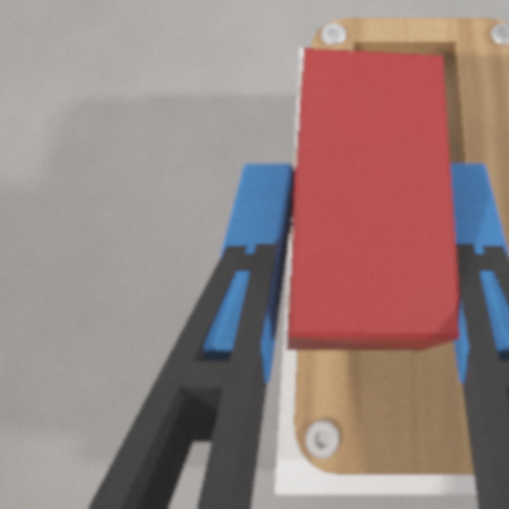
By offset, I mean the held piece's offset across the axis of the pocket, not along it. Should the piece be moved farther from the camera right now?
Yes
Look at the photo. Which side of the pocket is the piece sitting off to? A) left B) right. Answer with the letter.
A
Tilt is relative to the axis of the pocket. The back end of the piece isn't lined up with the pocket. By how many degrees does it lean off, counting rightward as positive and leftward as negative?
+6.8°
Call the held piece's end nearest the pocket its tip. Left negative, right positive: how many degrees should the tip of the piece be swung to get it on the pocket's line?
6.8°
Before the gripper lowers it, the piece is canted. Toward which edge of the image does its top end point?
Right
